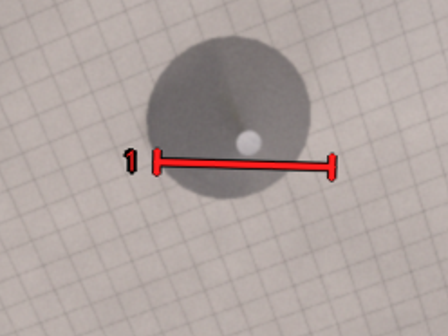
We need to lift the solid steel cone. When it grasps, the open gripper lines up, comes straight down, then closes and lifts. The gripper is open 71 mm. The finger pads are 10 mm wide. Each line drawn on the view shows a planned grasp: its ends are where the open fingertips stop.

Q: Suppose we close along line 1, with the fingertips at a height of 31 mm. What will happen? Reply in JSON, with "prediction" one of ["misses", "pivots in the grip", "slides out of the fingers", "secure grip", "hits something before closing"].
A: {"prediction": "slides out of the fingers"}
